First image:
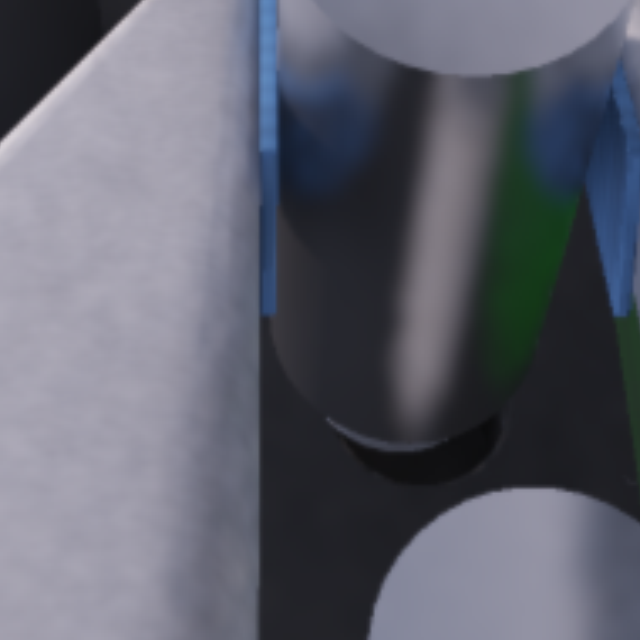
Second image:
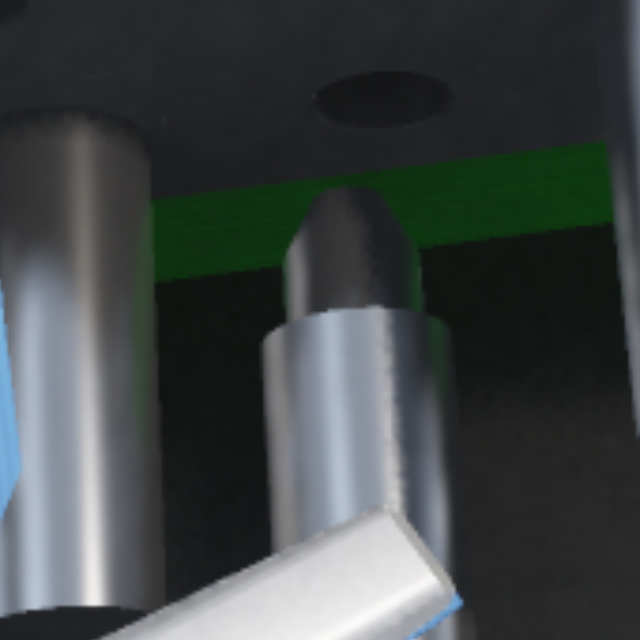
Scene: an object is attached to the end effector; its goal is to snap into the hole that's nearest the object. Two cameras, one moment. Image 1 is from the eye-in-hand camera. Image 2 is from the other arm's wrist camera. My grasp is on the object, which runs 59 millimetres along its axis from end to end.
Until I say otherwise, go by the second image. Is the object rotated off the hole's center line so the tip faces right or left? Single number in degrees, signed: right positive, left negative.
0
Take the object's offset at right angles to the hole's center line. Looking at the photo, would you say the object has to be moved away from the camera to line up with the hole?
Yes
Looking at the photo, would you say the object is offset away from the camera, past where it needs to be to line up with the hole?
No
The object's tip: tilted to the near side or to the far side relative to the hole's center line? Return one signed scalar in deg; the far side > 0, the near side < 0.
0
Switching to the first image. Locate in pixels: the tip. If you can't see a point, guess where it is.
[392, 393]
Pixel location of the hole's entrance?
[420, 398]
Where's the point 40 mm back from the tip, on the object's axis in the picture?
[435, 112]
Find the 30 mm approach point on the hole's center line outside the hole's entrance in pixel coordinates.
[453, 218]
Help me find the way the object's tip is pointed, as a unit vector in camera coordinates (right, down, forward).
[-0.03, 0.54, 0.84]
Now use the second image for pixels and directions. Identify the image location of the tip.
[347, 200]
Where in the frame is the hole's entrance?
[383, 103]
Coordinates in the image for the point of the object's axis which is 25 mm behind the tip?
[365, 467]
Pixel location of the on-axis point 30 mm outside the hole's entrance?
[405, 413]
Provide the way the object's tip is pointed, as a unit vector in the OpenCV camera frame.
[-0.13, -0.91, 0.39]
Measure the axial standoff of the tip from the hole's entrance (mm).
10.4 mm
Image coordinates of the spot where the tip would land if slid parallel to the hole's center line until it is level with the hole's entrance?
[340, 94]
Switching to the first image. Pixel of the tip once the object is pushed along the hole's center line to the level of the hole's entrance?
[384, 447]
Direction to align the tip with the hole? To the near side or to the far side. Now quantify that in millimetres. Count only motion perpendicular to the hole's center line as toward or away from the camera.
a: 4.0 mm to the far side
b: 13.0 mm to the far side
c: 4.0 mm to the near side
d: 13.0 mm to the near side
a
